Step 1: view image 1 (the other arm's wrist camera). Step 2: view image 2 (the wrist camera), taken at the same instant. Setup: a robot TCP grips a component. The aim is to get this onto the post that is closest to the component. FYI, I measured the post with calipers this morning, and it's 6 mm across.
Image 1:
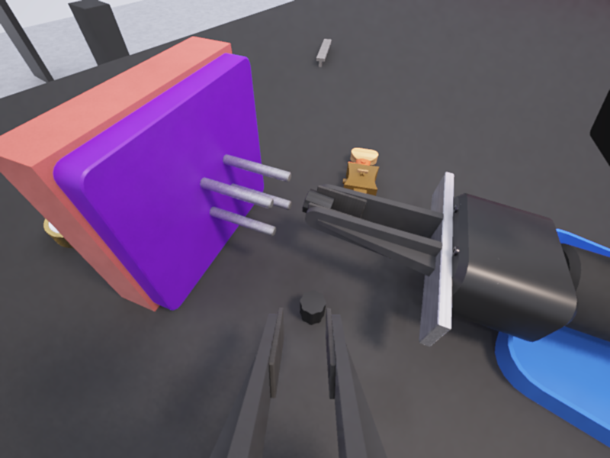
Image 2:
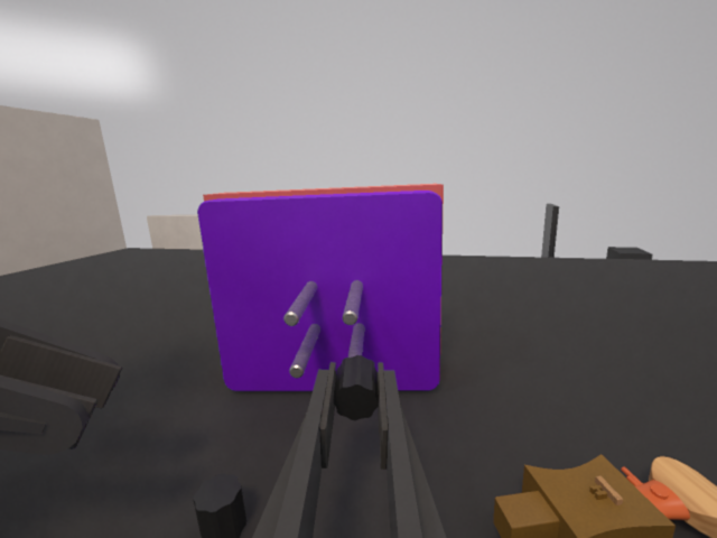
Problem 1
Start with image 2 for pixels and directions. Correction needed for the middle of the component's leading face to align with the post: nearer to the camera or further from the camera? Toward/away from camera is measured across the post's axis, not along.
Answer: further
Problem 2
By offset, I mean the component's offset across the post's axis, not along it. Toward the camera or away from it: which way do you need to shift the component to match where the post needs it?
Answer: Away
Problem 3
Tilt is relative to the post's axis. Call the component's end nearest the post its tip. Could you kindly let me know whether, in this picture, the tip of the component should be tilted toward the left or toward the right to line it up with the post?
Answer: The tip should be tilted toward the right.
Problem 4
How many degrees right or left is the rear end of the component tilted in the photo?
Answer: 3° right.
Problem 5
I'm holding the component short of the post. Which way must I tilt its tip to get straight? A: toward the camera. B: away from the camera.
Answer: B
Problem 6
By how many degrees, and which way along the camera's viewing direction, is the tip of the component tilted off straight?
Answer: 7° toward the camera
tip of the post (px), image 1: [290, 205]
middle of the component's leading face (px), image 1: [306, 200]
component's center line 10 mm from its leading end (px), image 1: [321, 205]
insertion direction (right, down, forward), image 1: [-0.93, -0.30, 0.22]
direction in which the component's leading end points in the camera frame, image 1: [-0.93, -0.35, 0.11]
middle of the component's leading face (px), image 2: [357, 371]
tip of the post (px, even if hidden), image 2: [352, 372]
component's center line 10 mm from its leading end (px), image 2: [356, 389]
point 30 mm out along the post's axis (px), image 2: [345, 421]
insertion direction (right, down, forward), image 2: [0.06, -0.26, 0.96]
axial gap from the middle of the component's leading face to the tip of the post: 10.0 mm
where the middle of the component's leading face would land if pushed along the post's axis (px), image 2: [358, 358]
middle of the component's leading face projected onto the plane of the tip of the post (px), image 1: [291, 195]
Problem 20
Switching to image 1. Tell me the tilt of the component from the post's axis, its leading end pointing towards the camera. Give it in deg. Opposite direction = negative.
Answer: 6
